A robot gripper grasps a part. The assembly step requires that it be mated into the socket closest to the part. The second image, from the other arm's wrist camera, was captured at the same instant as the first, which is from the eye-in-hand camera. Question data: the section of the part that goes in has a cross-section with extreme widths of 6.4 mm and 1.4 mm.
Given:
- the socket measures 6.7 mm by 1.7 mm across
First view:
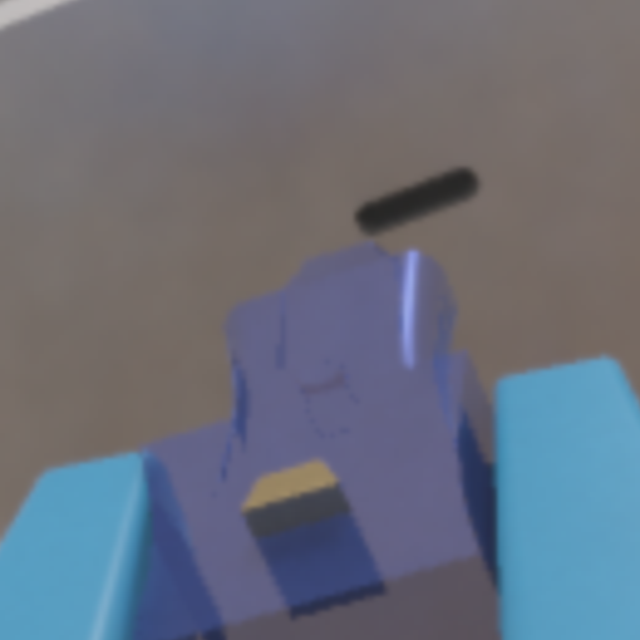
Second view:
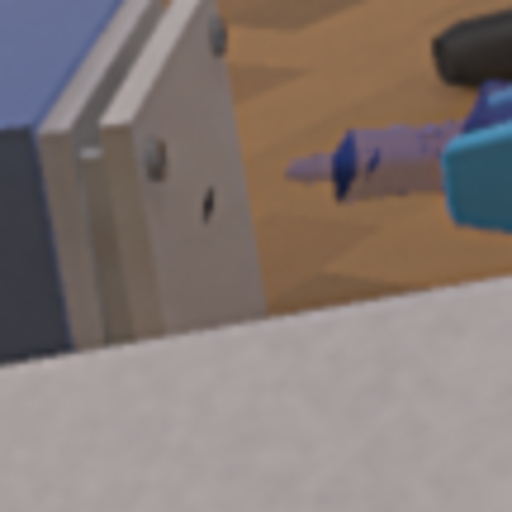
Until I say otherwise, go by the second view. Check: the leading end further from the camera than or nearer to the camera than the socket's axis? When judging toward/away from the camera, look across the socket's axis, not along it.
nearer
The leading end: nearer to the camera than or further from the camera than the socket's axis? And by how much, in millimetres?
nearer, 5.1 mm
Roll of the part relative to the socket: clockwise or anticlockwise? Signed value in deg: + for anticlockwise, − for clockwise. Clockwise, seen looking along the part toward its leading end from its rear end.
-0.8
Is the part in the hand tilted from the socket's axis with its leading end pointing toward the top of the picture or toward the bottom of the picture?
up
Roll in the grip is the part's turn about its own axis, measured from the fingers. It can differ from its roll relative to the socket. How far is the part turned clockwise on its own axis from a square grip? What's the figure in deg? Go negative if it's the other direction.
-5.9
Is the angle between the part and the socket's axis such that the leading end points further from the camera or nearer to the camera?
further
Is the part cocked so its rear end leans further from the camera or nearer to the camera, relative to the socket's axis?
nearer
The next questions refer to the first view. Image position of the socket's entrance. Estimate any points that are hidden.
[417, 201]
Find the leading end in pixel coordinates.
[340, 256]
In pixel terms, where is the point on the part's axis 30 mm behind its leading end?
[340, 618]
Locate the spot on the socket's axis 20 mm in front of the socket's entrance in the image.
[467, 391]
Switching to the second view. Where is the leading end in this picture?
[289, 170]
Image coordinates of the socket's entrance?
[208, 204]
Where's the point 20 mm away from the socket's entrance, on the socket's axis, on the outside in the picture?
[395, 182]
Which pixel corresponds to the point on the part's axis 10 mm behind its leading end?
[383, 162]
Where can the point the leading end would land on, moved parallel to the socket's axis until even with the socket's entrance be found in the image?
[197, 181]
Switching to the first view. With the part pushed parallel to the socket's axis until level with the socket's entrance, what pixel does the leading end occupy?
[322, 169]
